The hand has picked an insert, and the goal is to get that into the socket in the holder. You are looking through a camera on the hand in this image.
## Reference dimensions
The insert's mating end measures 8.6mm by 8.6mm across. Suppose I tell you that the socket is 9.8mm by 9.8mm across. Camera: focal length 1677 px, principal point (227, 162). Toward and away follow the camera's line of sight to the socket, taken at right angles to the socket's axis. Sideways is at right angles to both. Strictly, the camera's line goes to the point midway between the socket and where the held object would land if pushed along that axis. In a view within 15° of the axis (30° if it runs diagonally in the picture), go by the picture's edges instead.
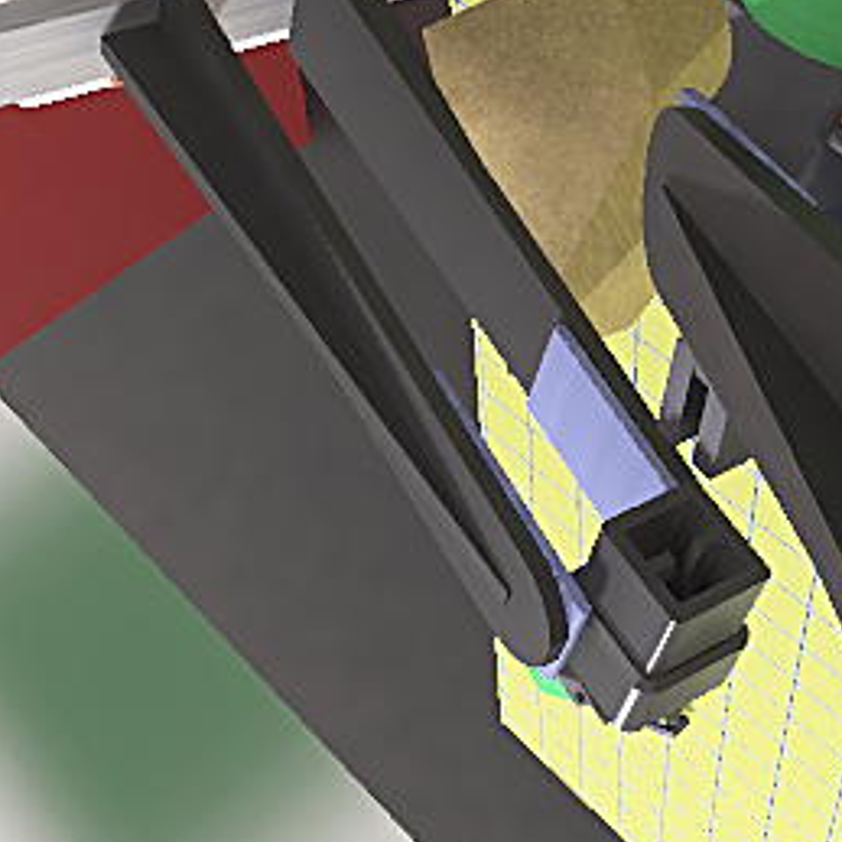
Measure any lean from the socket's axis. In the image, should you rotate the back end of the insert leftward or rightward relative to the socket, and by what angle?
Rightward, 7°
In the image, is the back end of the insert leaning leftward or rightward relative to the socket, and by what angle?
Leftward, 7°
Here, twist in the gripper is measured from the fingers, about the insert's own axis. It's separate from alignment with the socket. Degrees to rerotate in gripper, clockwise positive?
+30°
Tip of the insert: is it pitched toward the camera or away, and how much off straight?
Toward, 3°
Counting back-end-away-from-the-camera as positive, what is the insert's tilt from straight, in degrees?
3 degrees
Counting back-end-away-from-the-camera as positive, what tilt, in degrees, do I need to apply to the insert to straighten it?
-3 degrees
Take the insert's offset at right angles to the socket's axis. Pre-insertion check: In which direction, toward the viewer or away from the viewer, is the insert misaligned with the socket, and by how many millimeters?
Away from the viewer, 7.6 mm
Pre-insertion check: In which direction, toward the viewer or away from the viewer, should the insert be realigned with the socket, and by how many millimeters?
Toward the viewer, 7.6 mm
